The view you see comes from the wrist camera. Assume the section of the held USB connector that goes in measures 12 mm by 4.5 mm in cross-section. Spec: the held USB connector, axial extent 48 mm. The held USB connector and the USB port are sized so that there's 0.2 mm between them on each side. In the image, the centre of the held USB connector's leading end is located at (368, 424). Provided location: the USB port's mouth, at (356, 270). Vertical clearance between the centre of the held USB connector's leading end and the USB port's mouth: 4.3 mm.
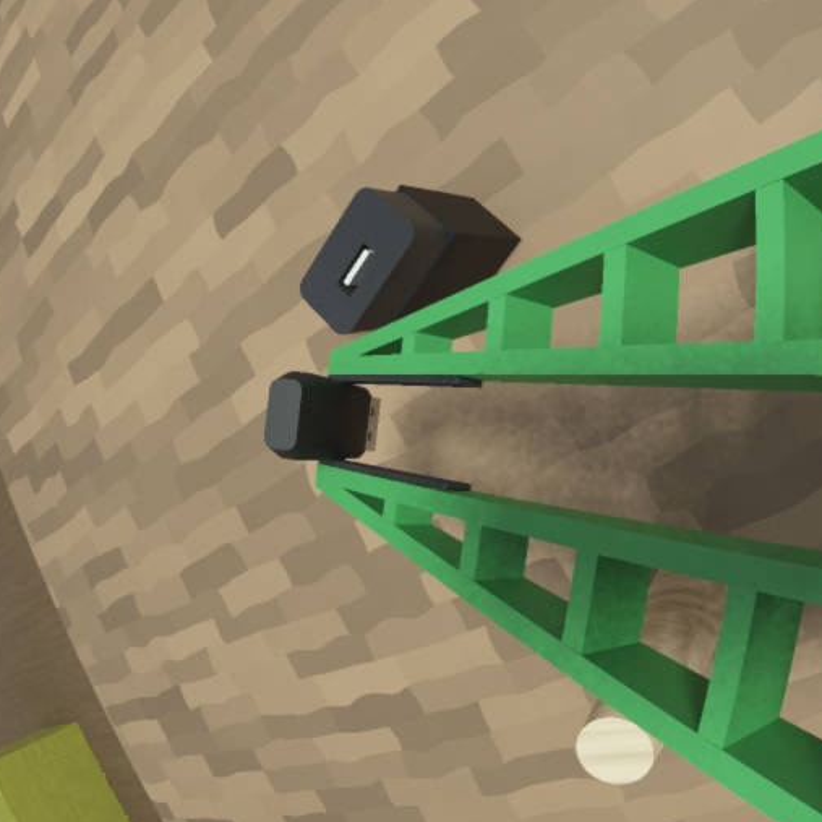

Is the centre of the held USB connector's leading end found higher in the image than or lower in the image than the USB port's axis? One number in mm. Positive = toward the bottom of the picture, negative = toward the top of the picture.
35

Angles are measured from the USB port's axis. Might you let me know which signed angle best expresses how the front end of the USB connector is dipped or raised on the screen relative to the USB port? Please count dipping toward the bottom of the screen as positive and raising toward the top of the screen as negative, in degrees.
+10.4°

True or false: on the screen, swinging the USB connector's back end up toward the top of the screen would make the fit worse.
True

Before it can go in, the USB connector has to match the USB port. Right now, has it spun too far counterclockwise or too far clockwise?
counterclockwise

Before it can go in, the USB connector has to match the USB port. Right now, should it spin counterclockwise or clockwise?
clockwise

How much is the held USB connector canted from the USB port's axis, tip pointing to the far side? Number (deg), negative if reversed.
18.6

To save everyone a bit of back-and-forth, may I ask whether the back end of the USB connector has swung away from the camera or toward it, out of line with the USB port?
Toward

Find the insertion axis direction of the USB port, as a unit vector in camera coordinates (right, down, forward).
[0.61, -0.14, 0.78]

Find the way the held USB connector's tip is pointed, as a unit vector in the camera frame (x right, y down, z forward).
[0.35, 0.08, 0.93]

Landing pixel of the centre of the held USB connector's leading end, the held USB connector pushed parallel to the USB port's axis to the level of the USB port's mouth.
(379, 420)

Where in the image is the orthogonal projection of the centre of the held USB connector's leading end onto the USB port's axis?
(345, 270)
